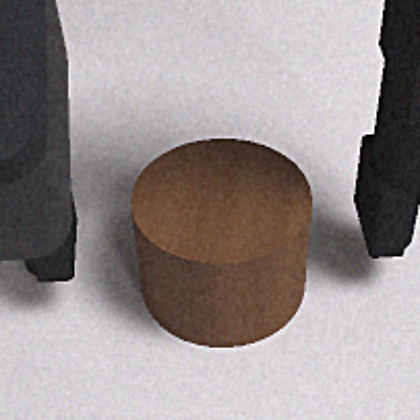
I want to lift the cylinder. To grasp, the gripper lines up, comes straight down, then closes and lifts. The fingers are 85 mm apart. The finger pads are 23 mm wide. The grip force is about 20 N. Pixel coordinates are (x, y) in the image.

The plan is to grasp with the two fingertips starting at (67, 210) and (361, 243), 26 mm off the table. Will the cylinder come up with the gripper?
Yes
